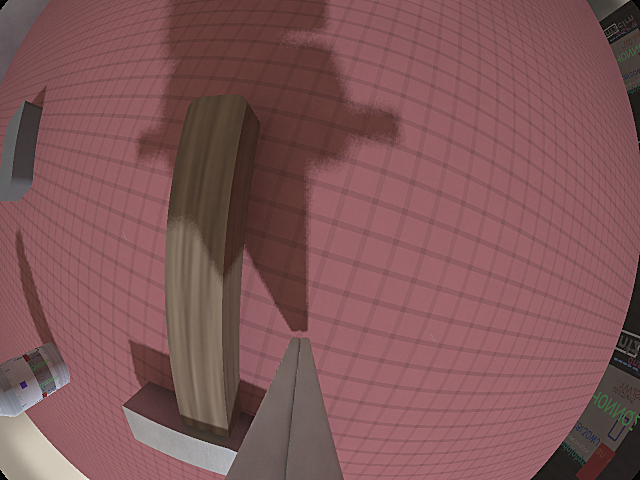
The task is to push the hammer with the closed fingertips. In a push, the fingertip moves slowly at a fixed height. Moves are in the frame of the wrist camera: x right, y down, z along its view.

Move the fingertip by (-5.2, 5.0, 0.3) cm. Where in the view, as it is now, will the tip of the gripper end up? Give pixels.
(210, 413)

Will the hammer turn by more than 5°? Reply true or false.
true

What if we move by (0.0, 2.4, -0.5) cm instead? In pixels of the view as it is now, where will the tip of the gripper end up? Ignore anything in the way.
(301, 394)

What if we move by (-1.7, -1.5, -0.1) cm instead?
(261, 311)
